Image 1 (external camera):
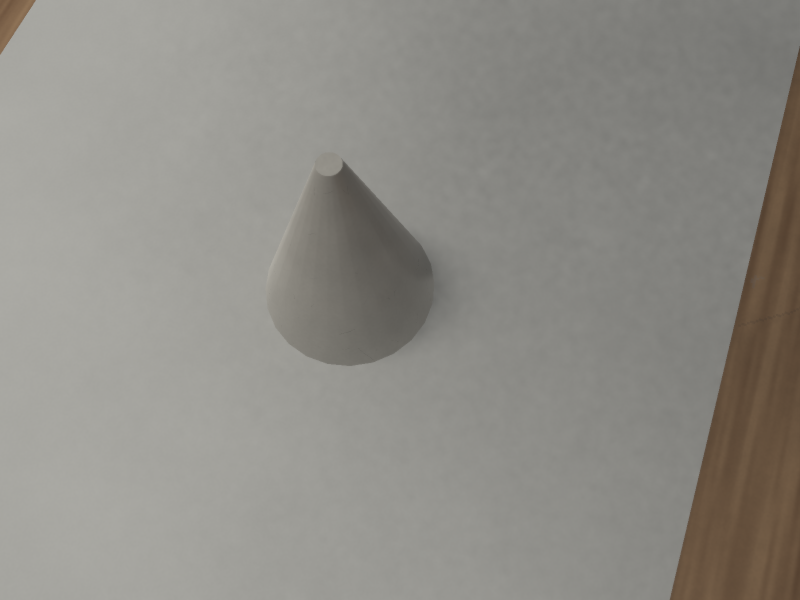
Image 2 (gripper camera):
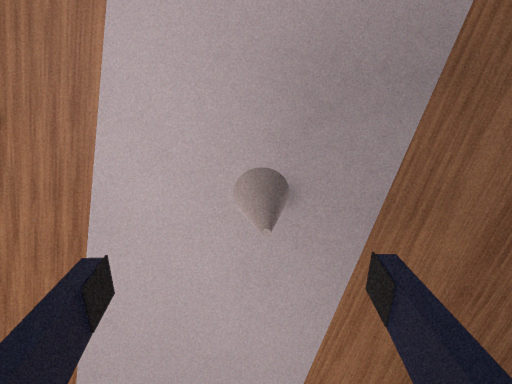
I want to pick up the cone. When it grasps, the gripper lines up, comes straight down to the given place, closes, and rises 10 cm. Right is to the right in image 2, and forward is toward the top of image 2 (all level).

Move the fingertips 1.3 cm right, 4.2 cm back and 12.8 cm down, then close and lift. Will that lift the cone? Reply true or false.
true

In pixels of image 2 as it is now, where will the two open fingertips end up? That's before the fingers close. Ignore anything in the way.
[201, 215] and [318, 214]

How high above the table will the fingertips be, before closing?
5.3 cm
